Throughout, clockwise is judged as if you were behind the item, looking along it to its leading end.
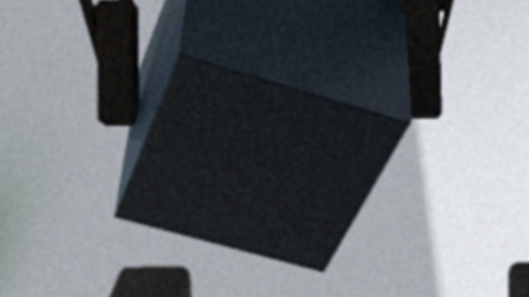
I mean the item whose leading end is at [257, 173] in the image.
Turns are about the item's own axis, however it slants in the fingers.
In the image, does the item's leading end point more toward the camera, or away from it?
Toward
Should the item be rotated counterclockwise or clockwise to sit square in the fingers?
Clockwise
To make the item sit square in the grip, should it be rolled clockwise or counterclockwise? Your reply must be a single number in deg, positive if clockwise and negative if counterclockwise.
23.4
